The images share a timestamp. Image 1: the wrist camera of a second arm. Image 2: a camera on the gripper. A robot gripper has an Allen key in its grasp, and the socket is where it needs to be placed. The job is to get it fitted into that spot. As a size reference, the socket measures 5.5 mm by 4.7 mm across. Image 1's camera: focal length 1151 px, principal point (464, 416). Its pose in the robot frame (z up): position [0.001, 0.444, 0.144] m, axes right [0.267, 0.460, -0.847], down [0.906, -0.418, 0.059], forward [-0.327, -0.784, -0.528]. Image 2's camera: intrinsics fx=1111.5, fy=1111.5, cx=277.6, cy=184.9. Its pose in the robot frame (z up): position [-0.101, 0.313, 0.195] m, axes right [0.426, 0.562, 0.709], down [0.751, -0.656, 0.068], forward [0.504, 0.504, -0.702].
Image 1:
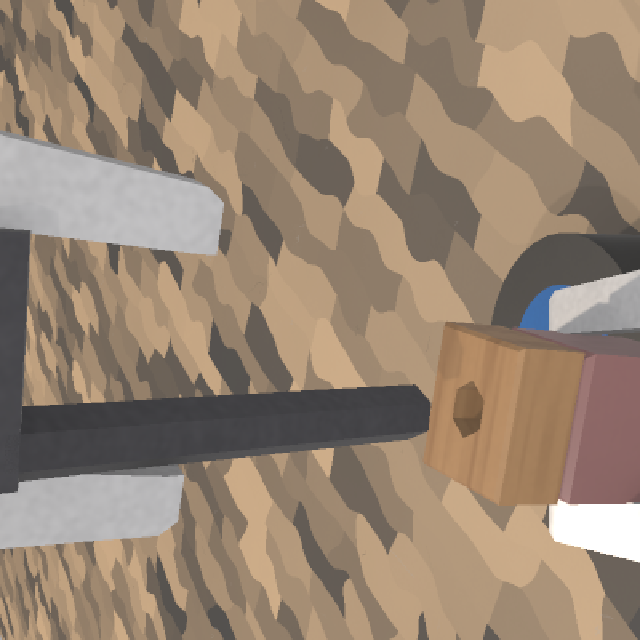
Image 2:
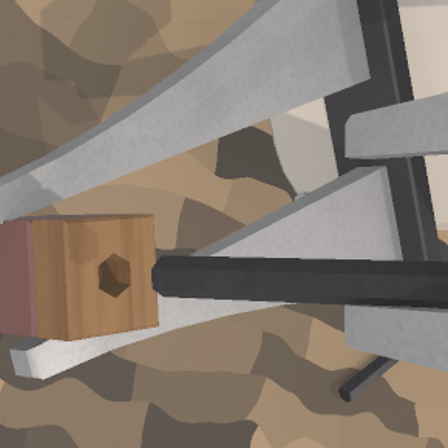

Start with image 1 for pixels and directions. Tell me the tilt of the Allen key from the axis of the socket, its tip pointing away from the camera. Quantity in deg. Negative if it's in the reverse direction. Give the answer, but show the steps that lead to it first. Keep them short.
If it were straight, the Allen key would be seen about 59° from end-on
It's seen about 44° from end-on
Its back end leans 59 - 44 = 15° closer to the camera, so its tip points farther from the camera
Answer: 15

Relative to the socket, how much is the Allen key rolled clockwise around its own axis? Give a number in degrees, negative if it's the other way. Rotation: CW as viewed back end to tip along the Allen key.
-2

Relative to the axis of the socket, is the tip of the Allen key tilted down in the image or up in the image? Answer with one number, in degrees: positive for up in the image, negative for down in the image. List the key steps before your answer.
Tip at (414, 411)
30 mm back along its center line: (109, 437)
If it were straight, that would be at (62, 397)
The difference has a component of 35.6 px down in the image
At about 14.15 px/mm, that's 35.6 / 14.15 = 2.5 mm
Its back end leans asin(2.5 / 30) = 5° that way, so its tip points up in the image
Answer: 5

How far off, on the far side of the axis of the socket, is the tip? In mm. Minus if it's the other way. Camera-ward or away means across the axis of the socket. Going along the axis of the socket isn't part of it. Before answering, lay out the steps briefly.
Image 1: tip at (414, 411), socket at (467, 409)
Image 2: tip at (160, 276), socket at (114, 275)
Let g be the gap along the axis, d the offset away from image 1's camera, and s the offset downward in image 1
s ≈ 0.4 mm
In image 1 it looks 4.7 mm out along the axis: 0.84 g + 0.55 d = 4.7
In image 2 it looks 5.3 mm out along the axis: 0.6 g - 0.75 d + 0.28 s = 5.3
Solving: g = 6.6 mm, d = -1.6 mm
Answer: -1.6

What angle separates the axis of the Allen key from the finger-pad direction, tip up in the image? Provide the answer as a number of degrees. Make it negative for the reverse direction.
0
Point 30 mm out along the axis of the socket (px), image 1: (145, 395)
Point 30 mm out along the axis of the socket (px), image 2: (292, 285)
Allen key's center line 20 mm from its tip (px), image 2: (312, 281)
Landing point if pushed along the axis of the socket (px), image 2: (126, 274)
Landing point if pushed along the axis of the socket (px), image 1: (477, 414)

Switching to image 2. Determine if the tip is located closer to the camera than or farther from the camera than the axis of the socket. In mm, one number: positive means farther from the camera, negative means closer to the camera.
1.7

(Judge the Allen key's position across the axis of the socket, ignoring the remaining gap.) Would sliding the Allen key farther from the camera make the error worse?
Yes
